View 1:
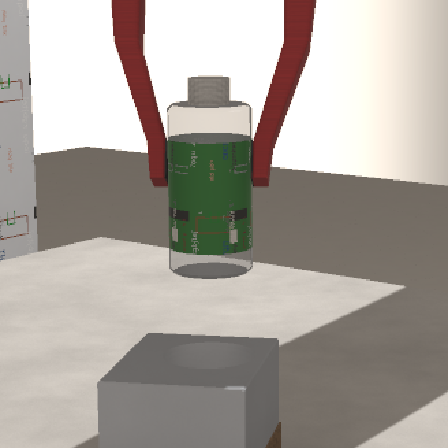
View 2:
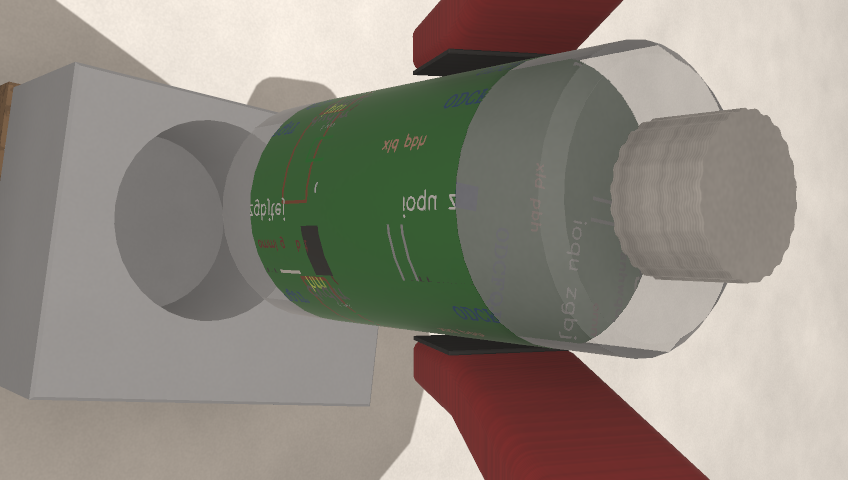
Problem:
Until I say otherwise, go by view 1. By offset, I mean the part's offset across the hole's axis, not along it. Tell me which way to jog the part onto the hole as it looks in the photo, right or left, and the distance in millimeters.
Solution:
Left, 1.4 millimeters
